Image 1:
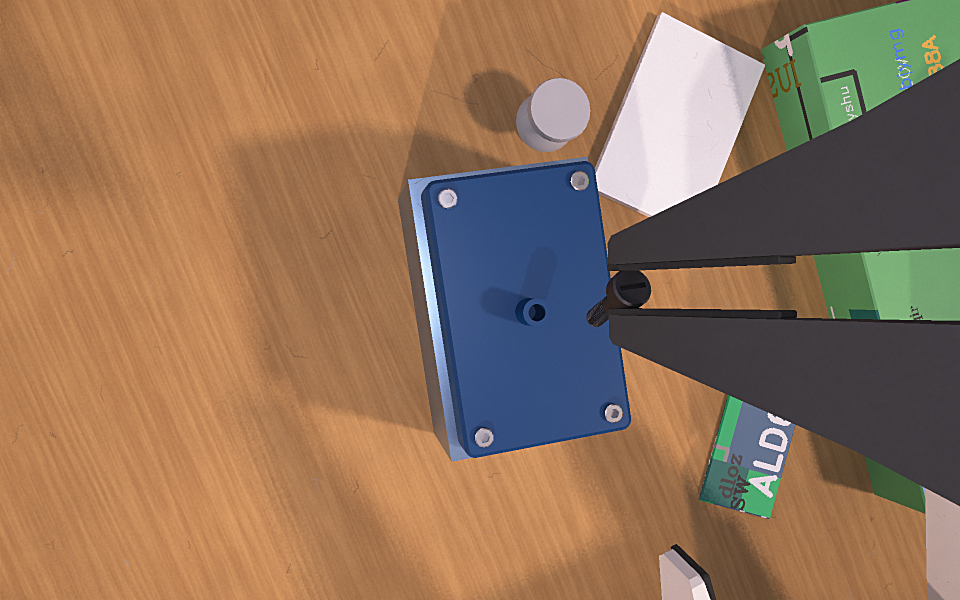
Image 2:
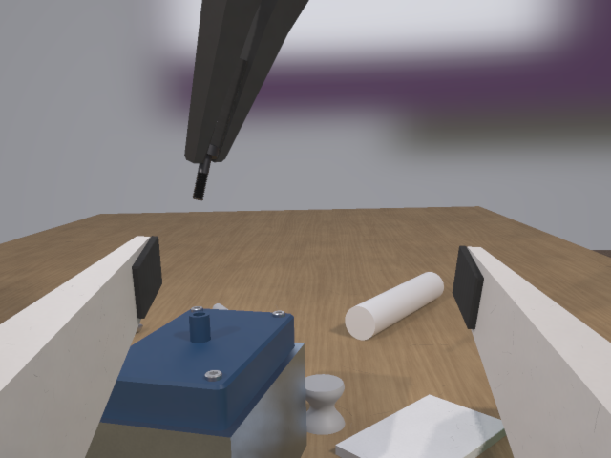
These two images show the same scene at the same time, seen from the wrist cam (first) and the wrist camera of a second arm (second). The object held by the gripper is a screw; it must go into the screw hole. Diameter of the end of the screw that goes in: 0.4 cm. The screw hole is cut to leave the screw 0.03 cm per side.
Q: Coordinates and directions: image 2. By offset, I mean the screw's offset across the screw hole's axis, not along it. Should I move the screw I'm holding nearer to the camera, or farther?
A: I should move it farther.
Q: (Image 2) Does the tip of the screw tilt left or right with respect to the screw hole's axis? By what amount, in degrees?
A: Left, 14°
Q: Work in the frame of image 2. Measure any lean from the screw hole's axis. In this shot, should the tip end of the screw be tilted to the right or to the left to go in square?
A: It should be tilted to the right.
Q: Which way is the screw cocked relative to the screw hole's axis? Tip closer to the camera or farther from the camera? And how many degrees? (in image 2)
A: Closer, 14°
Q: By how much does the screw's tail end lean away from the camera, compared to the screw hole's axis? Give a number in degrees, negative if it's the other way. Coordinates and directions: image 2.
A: 14
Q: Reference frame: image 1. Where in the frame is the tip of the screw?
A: (594, 318)
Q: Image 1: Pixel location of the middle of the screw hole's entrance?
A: (537, 312)
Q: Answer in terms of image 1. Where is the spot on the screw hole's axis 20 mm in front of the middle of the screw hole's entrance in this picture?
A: (557, 314)
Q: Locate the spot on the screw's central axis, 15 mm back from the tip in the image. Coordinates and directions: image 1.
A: (623, 294)
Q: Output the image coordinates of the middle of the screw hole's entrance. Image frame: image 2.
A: (199, 314)
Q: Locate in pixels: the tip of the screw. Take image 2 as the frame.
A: (197, 199)
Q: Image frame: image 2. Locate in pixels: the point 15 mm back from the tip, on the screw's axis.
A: (206, 158)
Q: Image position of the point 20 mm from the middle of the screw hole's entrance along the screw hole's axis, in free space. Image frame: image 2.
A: (196, 259)
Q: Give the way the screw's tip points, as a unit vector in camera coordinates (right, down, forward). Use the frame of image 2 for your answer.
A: [-0.17, 0.98, -0.14]
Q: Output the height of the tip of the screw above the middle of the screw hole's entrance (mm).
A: 41.7 mm
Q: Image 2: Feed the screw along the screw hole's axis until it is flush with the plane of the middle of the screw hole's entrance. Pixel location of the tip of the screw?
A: (203, 314)
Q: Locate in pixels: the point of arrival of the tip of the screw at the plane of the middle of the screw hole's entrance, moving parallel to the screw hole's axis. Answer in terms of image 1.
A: (544, 313)
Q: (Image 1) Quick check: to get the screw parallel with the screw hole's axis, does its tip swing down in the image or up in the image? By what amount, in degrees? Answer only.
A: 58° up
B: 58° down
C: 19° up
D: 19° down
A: C
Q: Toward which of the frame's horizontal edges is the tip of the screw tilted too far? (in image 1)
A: Toward the bottom edge
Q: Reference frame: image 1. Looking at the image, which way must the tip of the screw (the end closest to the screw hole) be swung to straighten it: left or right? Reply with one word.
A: right
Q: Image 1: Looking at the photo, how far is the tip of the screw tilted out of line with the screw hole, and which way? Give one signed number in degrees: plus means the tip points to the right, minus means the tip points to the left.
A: -4°
